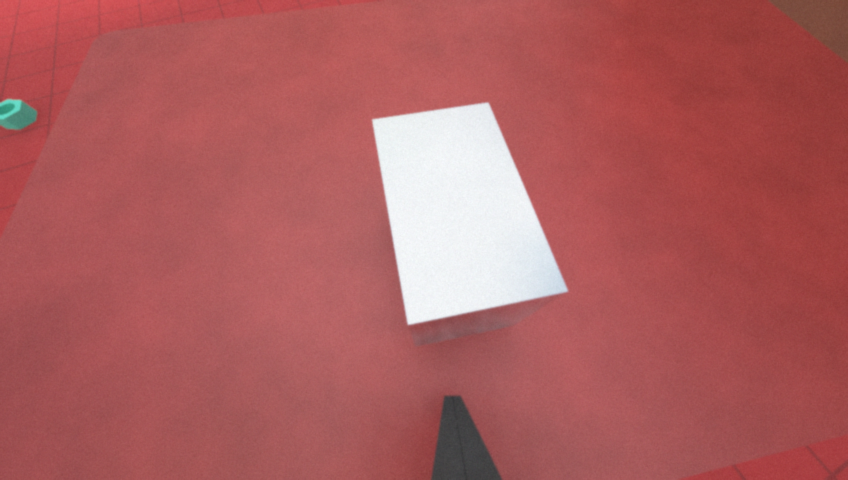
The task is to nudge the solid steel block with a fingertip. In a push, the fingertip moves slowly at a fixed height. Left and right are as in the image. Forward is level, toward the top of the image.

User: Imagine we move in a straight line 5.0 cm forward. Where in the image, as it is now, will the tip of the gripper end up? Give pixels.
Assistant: (448, 293)

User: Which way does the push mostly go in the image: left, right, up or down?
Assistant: up

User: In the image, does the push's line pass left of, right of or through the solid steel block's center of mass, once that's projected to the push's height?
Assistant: Through it

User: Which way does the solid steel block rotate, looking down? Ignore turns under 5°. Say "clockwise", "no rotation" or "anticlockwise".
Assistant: no rotation
